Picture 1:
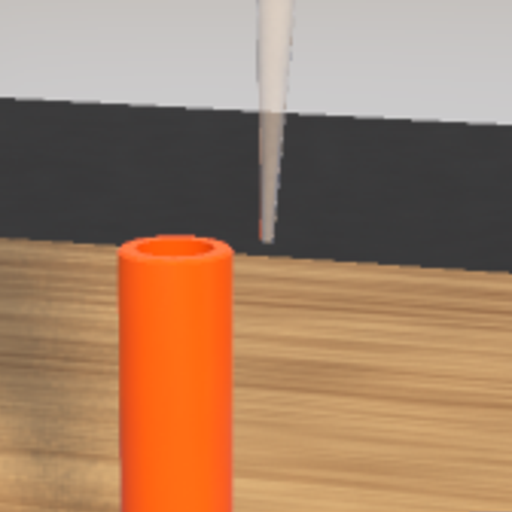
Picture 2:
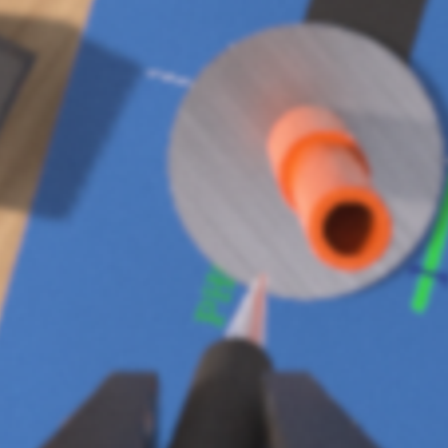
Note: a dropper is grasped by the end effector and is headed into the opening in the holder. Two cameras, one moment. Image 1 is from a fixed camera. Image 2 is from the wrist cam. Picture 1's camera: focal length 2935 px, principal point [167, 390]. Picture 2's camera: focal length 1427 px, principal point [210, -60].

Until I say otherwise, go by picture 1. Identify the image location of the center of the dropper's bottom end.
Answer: [267, 241]
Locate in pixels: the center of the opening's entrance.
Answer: [174, 247]
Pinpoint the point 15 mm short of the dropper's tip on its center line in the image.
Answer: [272, 105]
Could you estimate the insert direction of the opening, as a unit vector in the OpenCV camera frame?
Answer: [0.01, 0.96, 0.27]
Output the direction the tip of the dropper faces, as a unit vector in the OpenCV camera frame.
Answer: [-0.02, 0.93, 0.36]
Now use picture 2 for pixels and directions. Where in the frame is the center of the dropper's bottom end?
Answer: [262, 277]
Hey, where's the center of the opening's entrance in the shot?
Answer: [350, 228]
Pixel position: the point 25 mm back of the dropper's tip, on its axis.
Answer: [250, 322]
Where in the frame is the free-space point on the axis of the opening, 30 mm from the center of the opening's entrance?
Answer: [373, 276]
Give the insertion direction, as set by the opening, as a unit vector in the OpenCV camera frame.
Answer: [0.00, 0.00, 1.00]
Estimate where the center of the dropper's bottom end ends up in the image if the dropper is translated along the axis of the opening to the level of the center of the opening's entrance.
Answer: [261, 272]
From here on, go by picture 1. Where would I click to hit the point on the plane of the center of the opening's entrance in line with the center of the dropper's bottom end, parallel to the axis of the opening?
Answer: [267, 269]
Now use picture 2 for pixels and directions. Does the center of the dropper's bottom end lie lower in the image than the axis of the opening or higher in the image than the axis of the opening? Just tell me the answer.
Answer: lower
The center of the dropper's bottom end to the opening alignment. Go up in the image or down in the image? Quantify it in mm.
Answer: 6 mm up
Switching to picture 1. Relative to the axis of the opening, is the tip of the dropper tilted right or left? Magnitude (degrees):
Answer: 2° left
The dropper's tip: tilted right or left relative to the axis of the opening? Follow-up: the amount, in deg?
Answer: 2° left
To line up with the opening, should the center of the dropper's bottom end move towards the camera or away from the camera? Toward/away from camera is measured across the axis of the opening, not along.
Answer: away
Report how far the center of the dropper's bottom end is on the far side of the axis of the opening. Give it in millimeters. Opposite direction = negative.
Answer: -11
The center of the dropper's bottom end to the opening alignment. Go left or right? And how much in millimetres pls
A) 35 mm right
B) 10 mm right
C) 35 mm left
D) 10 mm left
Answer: D
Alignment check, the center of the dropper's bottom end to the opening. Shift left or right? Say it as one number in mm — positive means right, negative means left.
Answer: -10
